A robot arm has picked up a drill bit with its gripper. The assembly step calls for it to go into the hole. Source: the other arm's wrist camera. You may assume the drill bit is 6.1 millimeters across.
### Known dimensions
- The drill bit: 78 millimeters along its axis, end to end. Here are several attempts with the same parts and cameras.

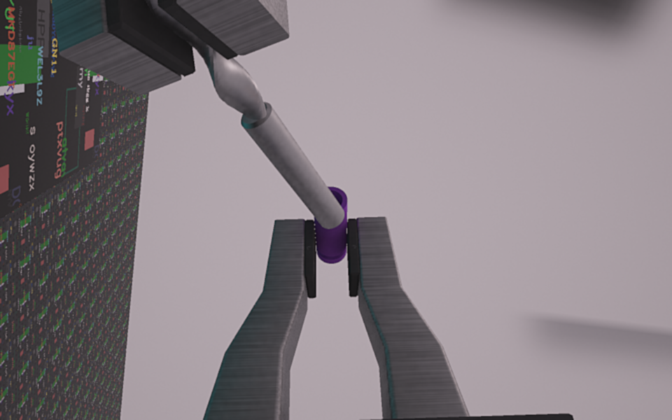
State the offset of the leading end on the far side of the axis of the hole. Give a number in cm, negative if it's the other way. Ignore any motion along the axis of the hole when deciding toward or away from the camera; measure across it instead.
-1.02

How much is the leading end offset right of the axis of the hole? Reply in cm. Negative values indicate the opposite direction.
0.06

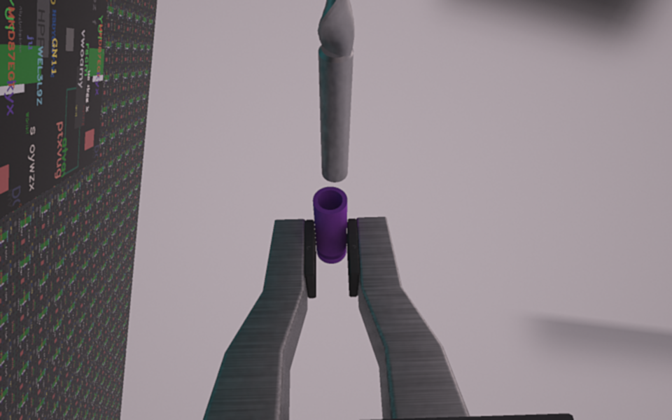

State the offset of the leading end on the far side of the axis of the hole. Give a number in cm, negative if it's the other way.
-0.01

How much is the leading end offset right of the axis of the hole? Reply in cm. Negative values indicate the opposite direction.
0.12

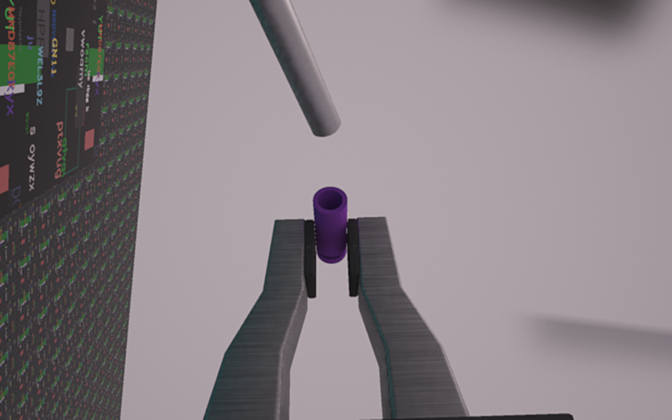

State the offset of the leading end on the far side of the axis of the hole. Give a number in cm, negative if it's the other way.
-0.35

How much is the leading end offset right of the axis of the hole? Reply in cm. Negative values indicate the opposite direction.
-0.01

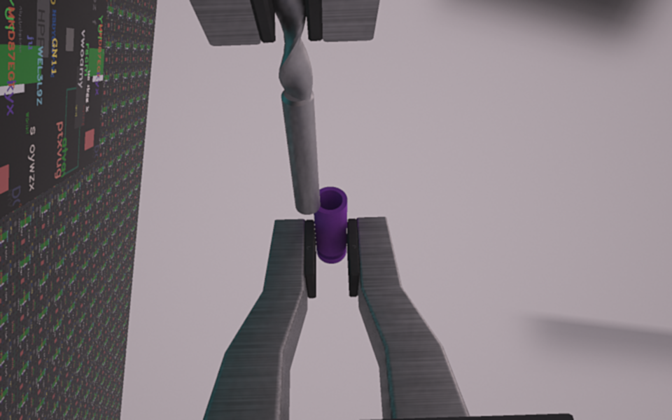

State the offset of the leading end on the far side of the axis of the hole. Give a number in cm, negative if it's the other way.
-0.26

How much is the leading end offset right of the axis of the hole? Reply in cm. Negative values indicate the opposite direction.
-0.56

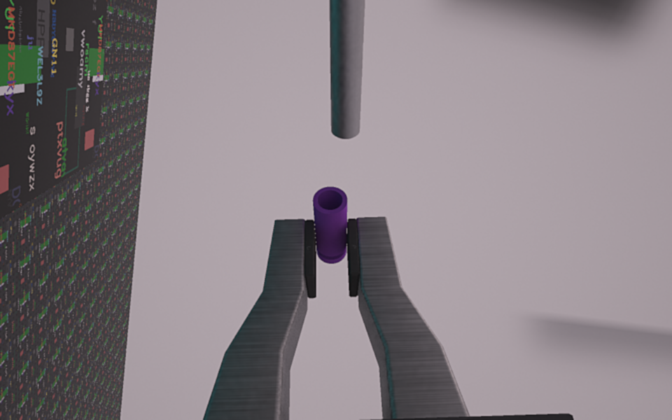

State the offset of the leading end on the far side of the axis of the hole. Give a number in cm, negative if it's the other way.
0.04

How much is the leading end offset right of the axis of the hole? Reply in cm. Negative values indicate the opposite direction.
0.36

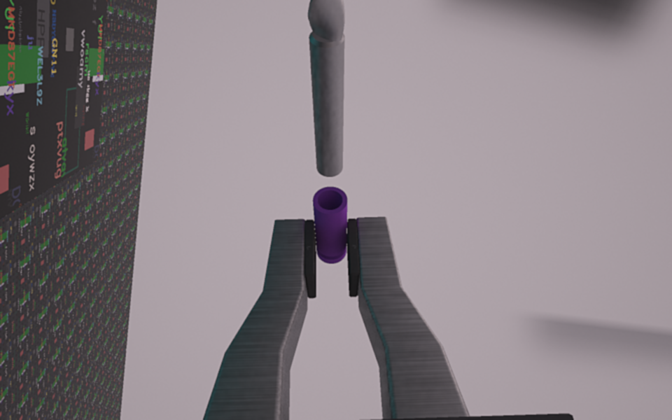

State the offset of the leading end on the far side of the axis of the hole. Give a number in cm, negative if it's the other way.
0.00

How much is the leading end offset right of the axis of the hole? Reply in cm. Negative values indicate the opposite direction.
0.01

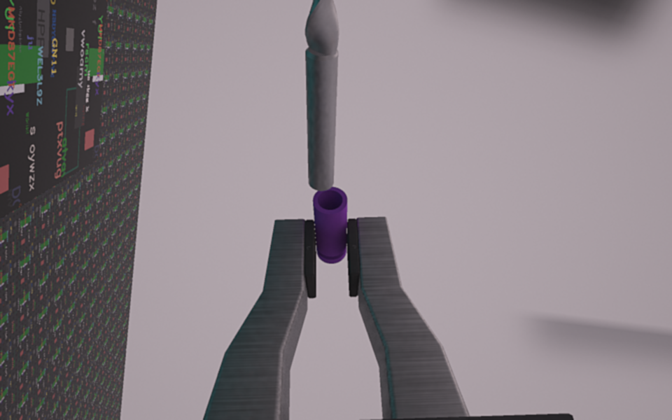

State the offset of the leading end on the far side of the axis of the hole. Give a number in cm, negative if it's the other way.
-0.01

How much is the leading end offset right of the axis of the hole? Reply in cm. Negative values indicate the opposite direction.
-0.21

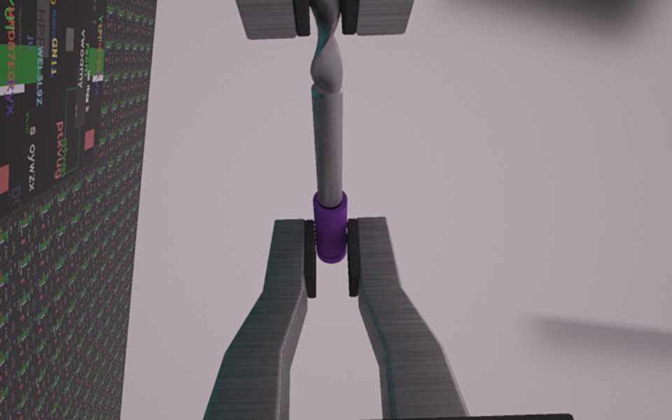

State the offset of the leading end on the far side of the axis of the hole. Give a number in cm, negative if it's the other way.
0.00

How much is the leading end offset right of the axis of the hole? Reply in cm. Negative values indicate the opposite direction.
0.00
